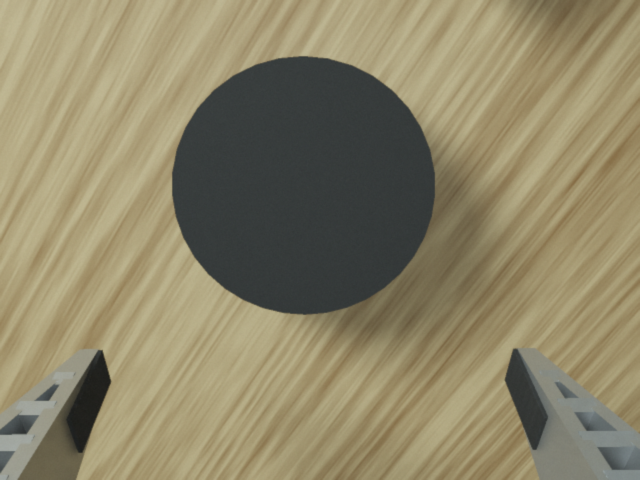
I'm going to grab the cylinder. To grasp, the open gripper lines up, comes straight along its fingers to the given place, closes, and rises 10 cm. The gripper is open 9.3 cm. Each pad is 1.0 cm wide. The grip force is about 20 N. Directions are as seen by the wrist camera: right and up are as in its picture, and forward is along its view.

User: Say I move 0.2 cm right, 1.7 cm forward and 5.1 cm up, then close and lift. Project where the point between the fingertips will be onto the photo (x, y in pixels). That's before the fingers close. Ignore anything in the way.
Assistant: (317, 156)

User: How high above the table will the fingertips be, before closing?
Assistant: 1.0 cm

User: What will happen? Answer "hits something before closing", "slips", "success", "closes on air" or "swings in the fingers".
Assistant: success
